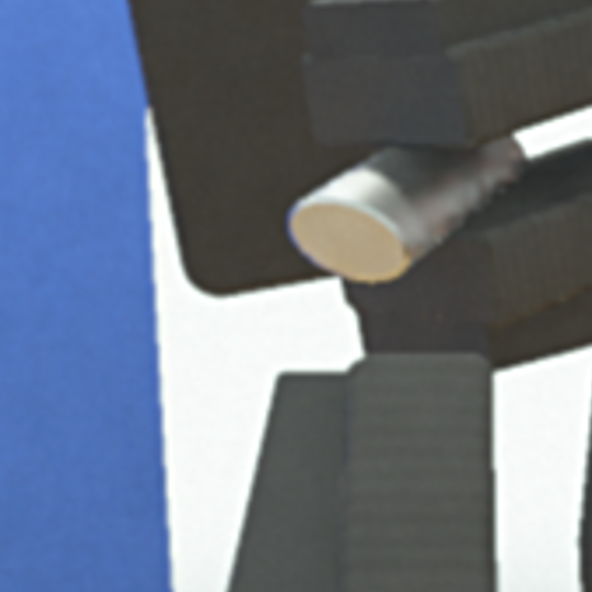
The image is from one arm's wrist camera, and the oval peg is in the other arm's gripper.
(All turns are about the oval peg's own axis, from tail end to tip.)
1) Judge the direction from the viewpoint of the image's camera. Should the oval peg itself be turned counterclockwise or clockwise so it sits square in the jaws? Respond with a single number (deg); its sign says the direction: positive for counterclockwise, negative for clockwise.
24
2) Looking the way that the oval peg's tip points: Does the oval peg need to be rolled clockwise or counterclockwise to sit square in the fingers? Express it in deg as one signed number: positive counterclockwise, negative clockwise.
-24
